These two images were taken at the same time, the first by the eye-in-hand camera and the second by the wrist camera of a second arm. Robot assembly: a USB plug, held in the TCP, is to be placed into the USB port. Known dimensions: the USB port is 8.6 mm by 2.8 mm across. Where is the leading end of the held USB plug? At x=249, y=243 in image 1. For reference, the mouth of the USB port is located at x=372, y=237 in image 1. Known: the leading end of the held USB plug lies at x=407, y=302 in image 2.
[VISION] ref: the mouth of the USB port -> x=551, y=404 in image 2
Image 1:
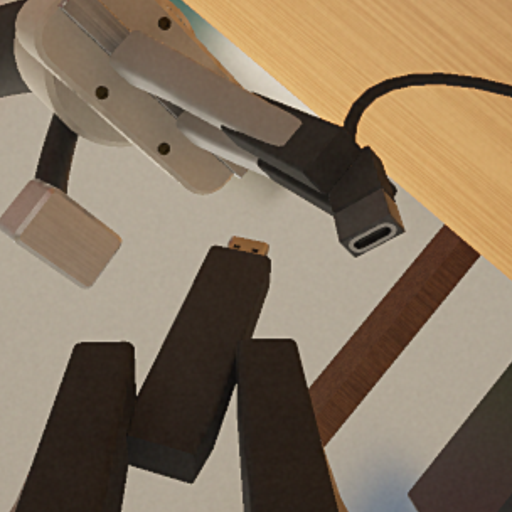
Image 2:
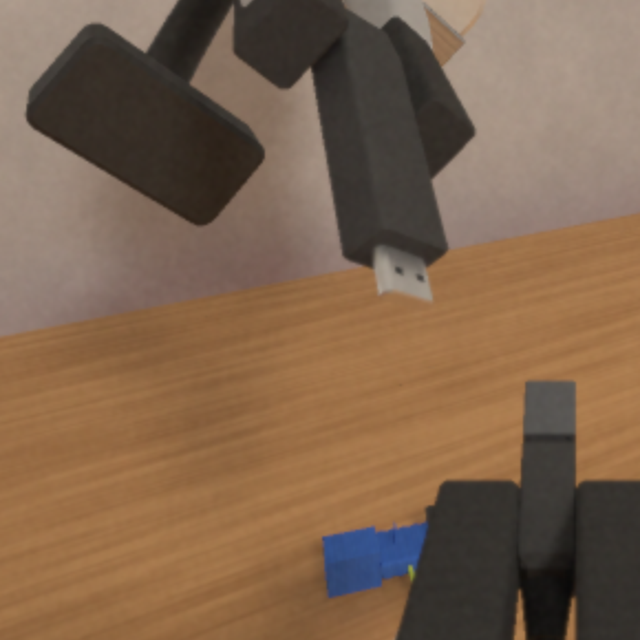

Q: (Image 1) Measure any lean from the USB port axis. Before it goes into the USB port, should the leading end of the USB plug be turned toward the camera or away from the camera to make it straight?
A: toward
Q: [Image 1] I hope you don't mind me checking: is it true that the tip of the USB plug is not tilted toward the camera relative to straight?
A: Yes
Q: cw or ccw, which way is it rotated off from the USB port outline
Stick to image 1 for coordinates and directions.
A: cw
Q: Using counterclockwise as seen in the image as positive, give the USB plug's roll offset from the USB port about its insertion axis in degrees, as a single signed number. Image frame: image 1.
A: -39
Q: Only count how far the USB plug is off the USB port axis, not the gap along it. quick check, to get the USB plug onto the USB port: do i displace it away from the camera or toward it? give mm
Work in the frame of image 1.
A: away from the camera, 7.0 mm
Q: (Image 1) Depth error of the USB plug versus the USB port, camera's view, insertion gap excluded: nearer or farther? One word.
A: nearer
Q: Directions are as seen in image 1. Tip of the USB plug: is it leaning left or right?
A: Right.
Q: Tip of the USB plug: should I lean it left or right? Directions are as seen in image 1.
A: Left.
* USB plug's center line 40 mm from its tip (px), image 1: x=181, y=406
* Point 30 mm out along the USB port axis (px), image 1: x=408, y=366
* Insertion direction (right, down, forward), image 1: [-0.03, -0.59, 0.80]
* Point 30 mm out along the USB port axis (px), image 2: x=555, y=240
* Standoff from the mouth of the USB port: 2.7 mm
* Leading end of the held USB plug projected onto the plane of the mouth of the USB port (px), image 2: x=404, y=319
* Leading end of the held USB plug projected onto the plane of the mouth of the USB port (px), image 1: x=249, y=233
